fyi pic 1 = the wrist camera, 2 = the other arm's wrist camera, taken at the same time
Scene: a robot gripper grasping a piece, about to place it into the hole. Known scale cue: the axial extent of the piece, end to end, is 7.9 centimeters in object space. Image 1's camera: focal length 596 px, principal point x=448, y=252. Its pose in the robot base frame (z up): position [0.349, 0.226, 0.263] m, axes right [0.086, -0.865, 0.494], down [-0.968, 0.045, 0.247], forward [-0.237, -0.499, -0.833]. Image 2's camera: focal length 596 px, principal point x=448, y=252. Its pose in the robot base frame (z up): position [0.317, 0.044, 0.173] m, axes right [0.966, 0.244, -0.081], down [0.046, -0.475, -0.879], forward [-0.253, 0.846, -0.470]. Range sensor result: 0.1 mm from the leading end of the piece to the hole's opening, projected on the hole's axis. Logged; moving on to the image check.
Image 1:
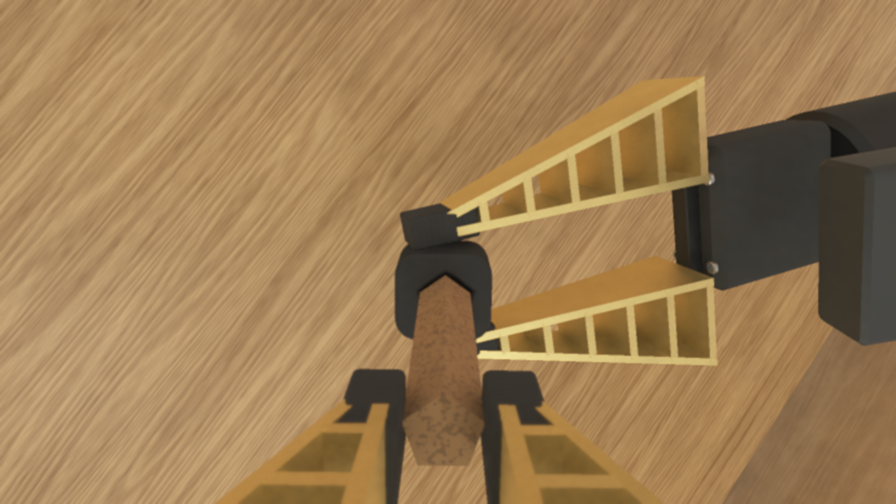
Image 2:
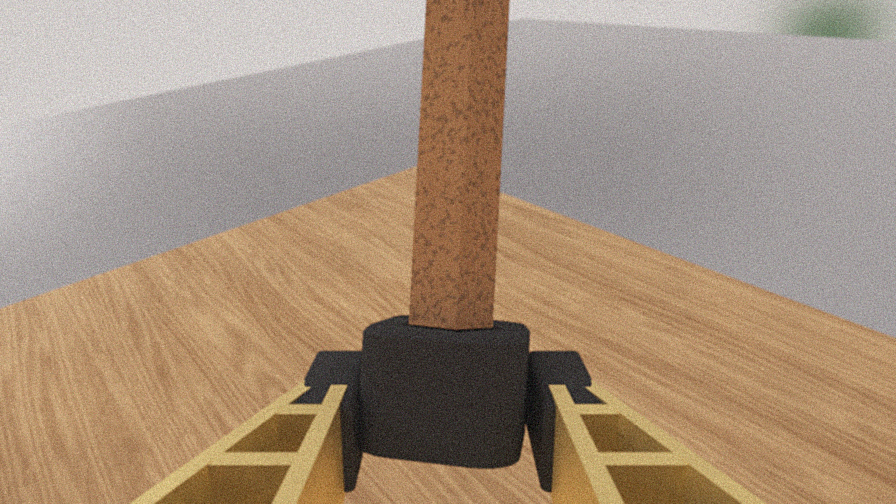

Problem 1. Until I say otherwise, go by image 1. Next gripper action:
It's lined up and straight, so push it straight in.

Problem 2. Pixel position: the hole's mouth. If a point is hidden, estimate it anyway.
x=446, y=299

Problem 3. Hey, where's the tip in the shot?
x=444, y=300

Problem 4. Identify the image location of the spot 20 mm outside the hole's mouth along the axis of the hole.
x=445, y=321

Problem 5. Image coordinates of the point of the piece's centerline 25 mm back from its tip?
x=444, y=329

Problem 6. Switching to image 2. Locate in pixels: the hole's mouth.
x=450, y=325

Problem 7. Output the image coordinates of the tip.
x=449, y=323

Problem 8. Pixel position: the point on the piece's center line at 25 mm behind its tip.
x=456, y=191

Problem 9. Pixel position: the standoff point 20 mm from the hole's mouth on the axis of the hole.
x=456, y=218

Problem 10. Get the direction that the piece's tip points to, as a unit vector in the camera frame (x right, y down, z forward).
[-0.05, 1.00, -0.01]

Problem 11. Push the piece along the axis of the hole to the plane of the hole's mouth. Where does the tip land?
x=449, y=324

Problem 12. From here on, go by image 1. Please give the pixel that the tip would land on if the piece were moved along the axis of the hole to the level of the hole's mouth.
x=444, y=300

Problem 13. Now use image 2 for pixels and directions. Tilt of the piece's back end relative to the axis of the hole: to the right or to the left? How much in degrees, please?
0°
